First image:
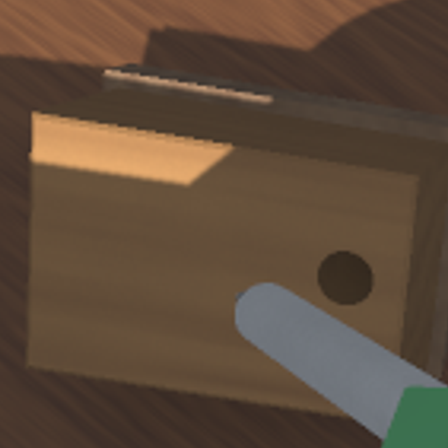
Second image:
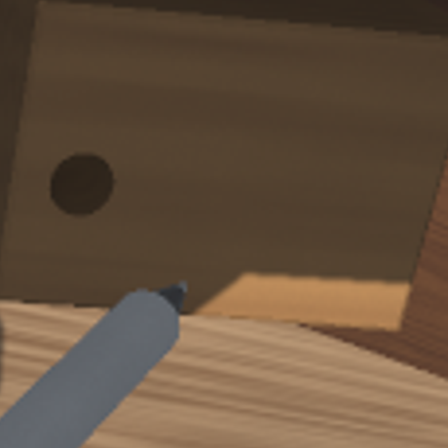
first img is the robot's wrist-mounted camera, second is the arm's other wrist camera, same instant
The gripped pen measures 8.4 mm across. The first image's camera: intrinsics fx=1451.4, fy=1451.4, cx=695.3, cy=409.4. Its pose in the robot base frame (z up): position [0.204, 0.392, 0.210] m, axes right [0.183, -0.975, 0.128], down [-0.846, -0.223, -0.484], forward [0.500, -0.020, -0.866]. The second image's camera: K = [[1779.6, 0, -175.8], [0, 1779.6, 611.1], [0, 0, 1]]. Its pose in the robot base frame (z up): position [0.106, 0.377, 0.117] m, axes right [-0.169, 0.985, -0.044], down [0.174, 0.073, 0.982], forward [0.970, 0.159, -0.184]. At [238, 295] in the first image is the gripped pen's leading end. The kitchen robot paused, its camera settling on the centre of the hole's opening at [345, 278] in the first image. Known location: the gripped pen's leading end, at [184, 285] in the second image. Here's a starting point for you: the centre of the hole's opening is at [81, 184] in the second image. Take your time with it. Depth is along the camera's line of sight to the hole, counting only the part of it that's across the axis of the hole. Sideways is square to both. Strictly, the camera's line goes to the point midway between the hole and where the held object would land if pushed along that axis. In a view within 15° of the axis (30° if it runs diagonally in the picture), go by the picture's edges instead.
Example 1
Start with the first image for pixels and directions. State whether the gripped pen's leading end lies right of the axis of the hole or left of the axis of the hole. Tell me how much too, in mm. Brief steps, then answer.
Leading end at [238, 295], hole at [345, 278]
Gap along the axis ≈ 28.4 mm
Pushed straight in, it lands at [291, 252]
Its miss has a component of 52.1 px left
Scale that way ≈ 6.32 px/mm
Offset = 52.1 / 6.32 = 8.2 mm
So: 8.2 mm left
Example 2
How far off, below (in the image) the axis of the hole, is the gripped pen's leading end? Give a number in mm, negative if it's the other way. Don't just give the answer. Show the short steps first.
Leading end at [238, 295], hole at [345, 278]
Gap along the axis ≈ 28.4 mm
Pushed straight in, it lands at [291, 252]
Its miss has a component of 26.3 px up in the image
Scale that way ≈ 6.2 px/mm
Offset = 26.3 / 6.2 = 4.2 mm
So: -4.2
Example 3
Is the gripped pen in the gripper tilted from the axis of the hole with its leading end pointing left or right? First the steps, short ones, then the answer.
Leading end at [238, 295]
50 mm back along its center line: [368, 382]
If it were straight, that would be at [102, 408]
The difference has a component of 245.6 px right
At about 9.16 px/mm, that's 245.6 / 9.16 = 26.8 mm
Its tail end leans asin(26.8 / 50) = 32° that way, so its leading end points left
So: left
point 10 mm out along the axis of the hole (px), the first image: [330, 293]
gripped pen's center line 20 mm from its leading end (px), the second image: [123, 347]
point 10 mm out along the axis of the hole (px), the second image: [94, 209]
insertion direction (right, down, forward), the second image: [-0.04, -0.52, 0.85]
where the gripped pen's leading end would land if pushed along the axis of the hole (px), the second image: [141, 209]
